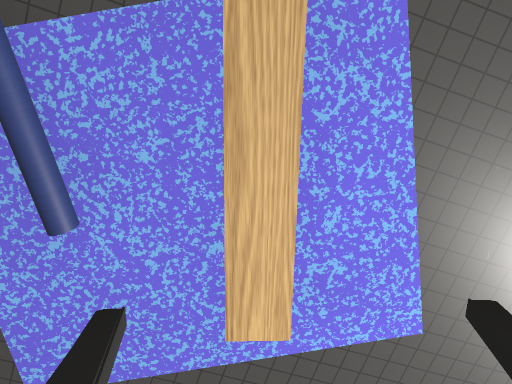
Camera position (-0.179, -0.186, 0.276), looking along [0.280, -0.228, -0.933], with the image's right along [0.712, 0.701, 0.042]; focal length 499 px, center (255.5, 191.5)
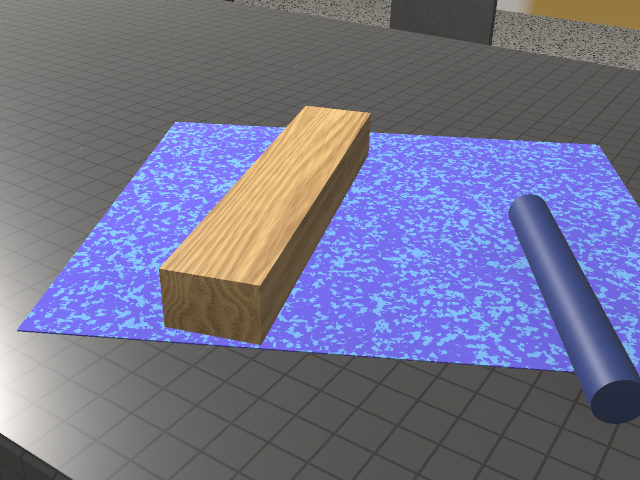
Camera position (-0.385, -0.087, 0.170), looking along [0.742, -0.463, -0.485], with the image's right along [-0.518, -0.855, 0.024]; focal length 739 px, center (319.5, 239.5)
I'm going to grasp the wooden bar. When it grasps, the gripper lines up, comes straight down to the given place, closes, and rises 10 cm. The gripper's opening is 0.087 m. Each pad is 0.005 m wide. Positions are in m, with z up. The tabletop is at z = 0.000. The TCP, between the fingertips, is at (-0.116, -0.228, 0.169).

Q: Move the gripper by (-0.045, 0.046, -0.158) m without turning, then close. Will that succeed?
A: Yes.

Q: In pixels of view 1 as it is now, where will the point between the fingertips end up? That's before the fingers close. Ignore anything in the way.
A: (264, 20)

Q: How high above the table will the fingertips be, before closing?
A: 0.010 m
